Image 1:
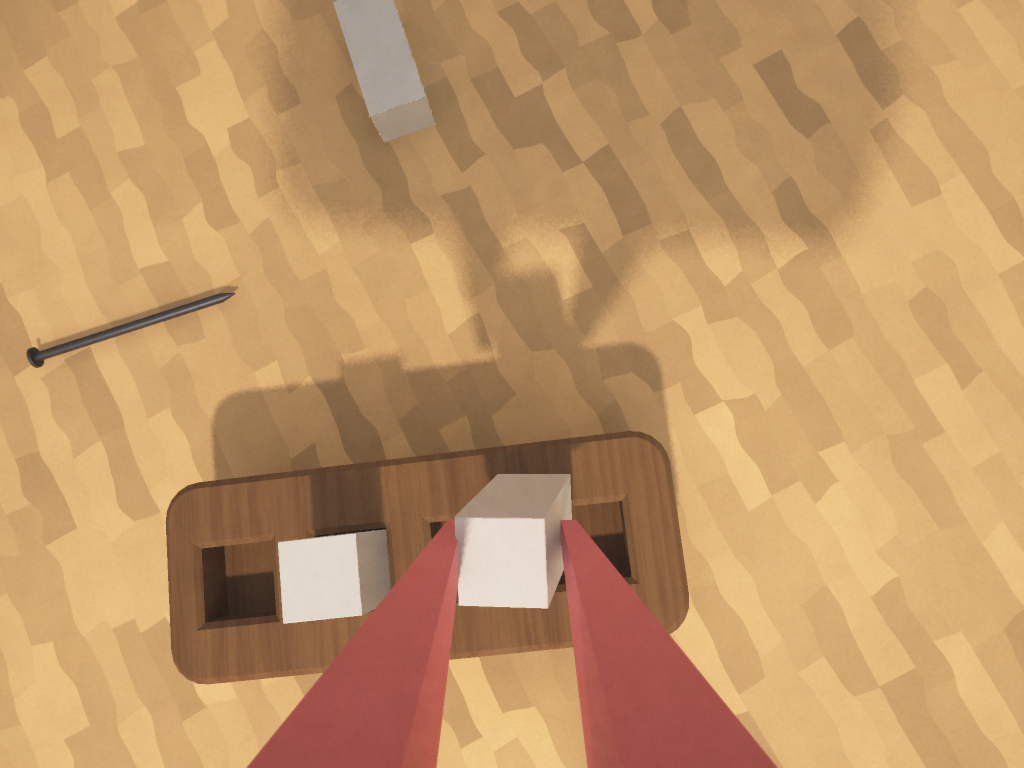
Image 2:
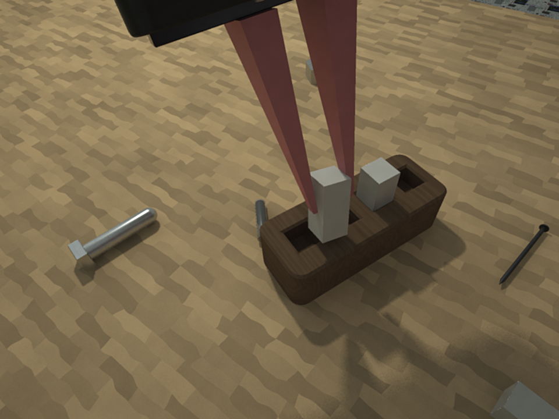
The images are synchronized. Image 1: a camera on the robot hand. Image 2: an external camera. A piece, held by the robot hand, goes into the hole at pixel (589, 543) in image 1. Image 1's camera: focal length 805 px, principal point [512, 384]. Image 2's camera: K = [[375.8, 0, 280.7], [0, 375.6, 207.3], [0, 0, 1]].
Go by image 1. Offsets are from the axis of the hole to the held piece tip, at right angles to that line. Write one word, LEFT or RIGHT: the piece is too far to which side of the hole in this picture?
LEFT
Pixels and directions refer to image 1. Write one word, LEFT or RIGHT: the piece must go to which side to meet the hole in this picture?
RIGHT
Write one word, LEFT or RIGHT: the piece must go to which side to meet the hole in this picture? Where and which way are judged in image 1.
RIGHT
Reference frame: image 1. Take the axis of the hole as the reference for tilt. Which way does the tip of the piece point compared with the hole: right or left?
Right
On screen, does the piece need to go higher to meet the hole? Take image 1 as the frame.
No
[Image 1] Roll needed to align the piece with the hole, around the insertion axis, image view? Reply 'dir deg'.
ccw 6
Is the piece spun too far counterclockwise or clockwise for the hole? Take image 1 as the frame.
Clockwise
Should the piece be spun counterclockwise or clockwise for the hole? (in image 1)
Counterclockwise
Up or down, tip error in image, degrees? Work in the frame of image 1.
Up 14°
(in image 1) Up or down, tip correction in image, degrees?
Down 14°
